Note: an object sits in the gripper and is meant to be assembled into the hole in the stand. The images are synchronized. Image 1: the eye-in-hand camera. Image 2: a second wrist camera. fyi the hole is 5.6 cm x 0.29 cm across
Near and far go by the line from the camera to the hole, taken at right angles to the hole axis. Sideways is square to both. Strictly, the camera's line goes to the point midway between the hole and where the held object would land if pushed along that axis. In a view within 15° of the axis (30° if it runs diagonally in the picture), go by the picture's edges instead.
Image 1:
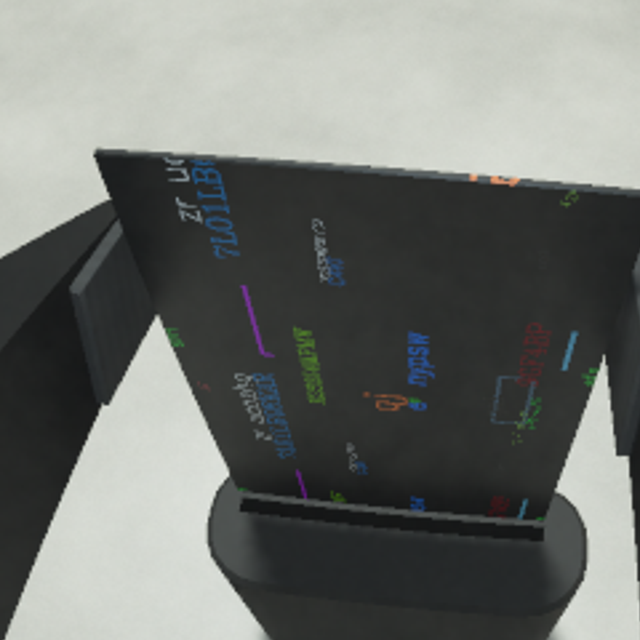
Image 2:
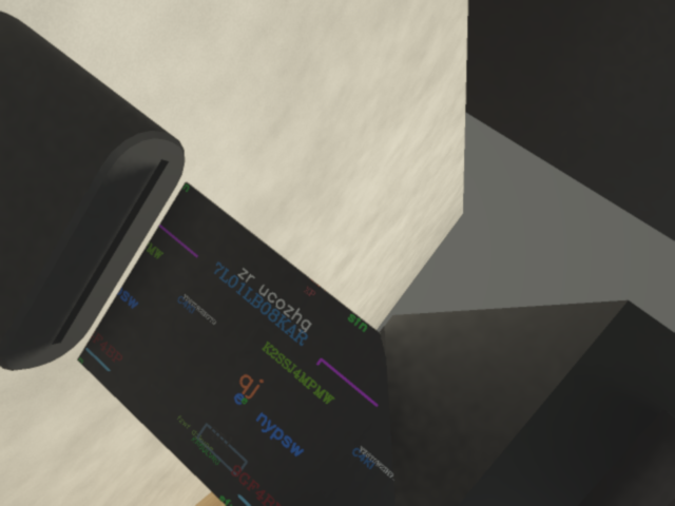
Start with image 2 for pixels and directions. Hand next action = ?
It's lined up and straight, so guide it straight in.
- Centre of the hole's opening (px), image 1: [390, 521]
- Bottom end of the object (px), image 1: [389, 506]
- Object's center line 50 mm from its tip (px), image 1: [378, 364]
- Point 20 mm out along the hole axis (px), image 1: [387, 480]
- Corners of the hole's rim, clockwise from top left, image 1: [242, 497], [544, 526], [544, 541], [239, 511]
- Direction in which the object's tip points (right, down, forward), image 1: [-0.04, 0.59, 0.81]
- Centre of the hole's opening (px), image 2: [108, 255]
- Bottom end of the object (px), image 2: [129, 273]
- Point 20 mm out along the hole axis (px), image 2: [164, 304]
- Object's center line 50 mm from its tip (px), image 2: [283, 408]
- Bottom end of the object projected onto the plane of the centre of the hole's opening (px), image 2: [109, 255]
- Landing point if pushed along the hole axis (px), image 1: [390, 520]
